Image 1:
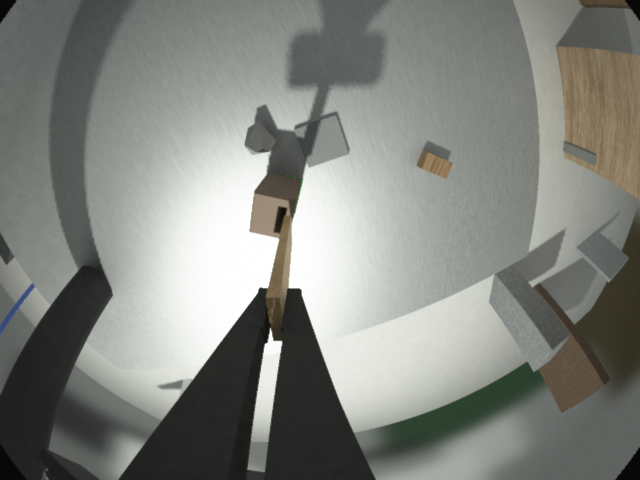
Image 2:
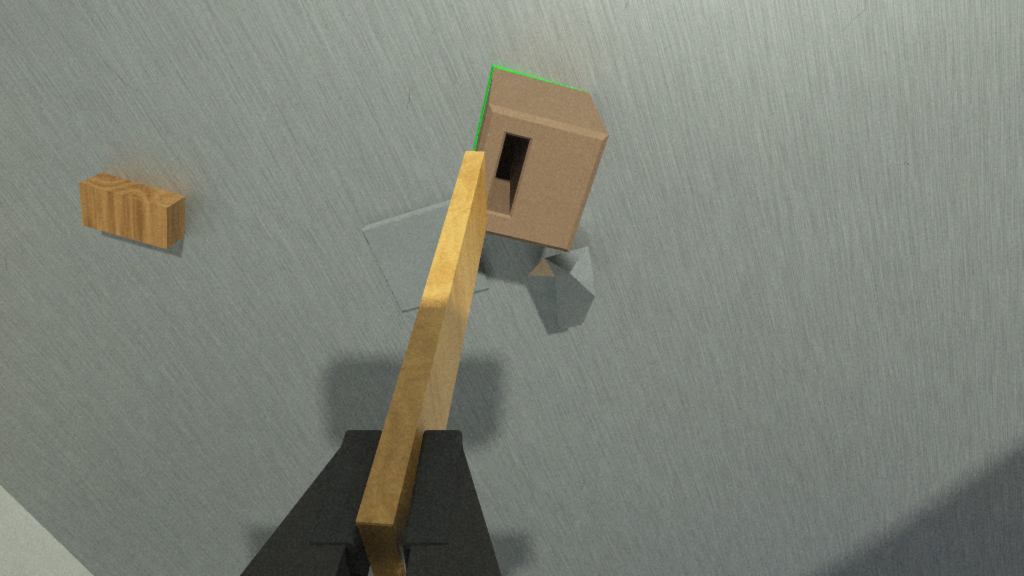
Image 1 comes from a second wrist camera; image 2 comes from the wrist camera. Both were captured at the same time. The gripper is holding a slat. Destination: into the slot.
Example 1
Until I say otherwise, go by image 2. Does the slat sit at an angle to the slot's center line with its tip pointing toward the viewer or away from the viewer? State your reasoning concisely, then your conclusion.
If it were straight, the slat would be seen about 21° from end-on
It's seen about 32° from end-on
Its tail end leans 32 - 21 = 11° away from the viewer, so its tip points toward the viewer
=> Toward

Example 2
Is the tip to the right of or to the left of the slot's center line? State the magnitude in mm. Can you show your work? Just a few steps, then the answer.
Tip at [477, 187], slot at [507, 176]
Gap along the axis ≈ 11.9 mm
Pushed straight in, it lands at [479, 172]
Its miss has a component of 28.9 px to the left
Scale that way ≈ 3.6 px/mm
Offset = 28.9 / 3.6 = 8.0 mm
=> 8.0 mm left

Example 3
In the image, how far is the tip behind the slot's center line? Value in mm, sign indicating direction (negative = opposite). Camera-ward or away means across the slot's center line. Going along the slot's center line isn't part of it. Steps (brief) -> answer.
Image 2: tip at [477, 187], slot at [507, 176]
Image 1: tip at [288, 229], slot at [280, 220]
Let g be the gap along the axis, d the offset away from image 2's camera, and s the offset to the right in image 2
s ≈ -8.0 mm
In image 2 it looks 2.9 mm out along the axis: 0.34 g + 0.94 d + 0.06 s = 2.9
In image 1 it looks 4.2 mm out along the axis: 0.47 g - 0.85 d + 0.24 s = 4.2
Solving: g = 11.8 mm, d = -0.7 mm
=> -0.7

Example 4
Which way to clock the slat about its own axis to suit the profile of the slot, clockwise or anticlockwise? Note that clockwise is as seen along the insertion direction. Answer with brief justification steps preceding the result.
Across its tip, its midline runs from [467, 187] to [486, 187]
Matched to the slot, that would run from [468, 185] to [485, 189]
So it's rolled about 14° anticlockwise
=> Clockwise

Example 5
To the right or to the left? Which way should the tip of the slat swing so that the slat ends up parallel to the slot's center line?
Left
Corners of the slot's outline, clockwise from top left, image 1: [278, 206], [287, 208], [281, 233], [273, 231]
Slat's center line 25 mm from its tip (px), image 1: [286, 242]
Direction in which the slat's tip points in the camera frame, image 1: [-0.08, -0.34, 0.94]
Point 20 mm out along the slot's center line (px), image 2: [507, 204]
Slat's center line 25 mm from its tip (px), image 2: [463, 243]
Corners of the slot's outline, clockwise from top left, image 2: [506, 134], [530, 140], [509, 216], [486, 210]
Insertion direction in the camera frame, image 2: [0.00, -0.50, 0.87]
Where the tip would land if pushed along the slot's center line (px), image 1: [290, 221]
